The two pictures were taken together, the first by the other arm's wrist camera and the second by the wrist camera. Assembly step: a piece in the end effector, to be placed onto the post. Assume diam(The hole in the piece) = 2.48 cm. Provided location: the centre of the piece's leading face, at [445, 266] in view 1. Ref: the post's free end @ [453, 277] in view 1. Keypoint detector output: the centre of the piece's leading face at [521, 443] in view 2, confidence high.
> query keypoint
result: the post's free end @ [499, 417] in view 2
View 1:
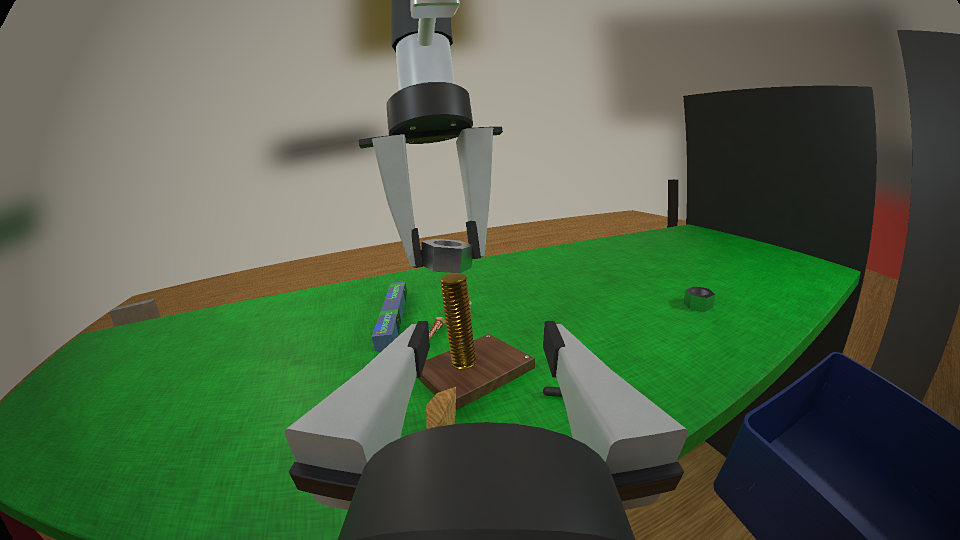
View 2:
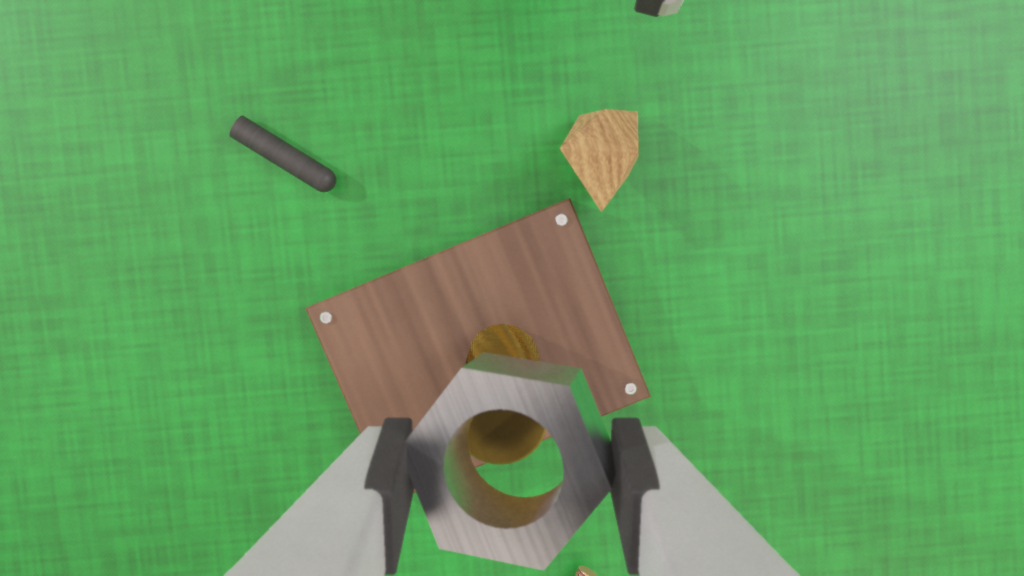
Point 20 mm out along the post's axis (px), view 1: [450, 255]
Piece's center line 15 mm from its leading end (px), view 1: [447, 249]
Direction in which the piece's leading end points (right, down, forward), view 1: [-0.11, 0.96, 0.25]
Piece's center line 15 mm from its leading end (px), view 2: [508, 461]
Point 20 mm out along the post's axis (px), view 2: [498, 439]
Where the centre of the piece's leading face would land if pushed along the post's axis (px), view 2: [520, 432]
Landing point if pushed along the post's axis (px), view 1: [447, 277]
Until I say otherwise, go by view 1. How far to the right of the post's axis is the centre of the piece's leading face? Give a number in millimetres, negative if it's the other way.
-5.3
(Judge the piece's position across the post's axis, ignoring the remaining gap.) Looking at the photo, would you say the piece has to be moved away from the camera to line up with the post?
No
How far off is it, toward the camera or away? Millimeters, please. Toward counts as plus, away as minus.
-3.0 mm
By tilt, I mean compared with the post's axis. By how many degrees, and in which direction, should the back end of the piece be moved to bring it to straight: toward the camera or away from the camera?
2°, toward the camera
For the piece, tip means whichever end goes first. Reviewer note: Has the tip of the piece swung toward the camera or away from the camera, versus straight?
The tip has swung 2° toward the camera.
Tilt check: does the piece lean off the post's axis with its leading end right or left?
Left
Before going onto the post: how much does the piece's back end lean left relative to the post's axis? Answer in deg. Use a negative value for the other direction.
-11
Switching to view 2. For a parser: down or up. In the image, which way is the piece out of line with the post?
down
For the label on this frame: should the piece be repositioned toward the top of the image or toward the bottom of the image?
Top
